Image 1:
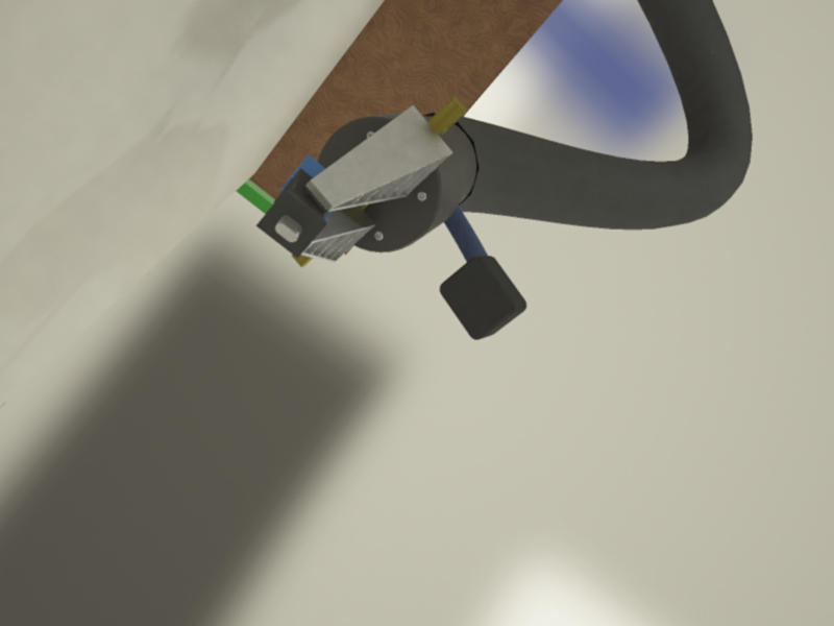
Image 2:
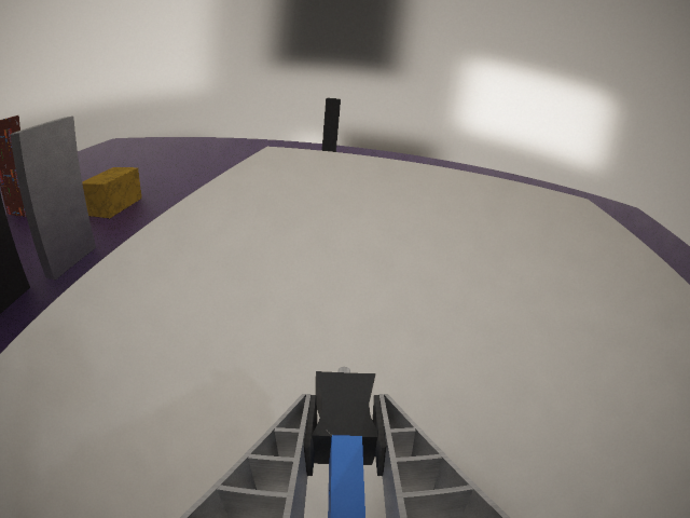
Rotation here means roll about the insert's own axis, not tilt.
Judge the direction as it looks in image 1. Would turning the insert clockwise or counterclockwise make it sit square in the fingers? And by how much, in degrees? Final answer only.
clockwise, 4 degrees
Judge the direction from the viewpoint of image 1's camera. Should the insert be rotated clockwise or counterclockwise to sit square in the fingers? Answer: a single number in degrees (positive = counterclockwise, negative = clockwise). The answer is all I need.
-4
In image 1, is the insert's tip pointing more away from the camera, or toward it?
toward
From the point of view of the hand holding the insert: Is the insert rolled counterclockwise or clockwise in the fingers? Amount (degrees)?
clockwise, 4 degrees
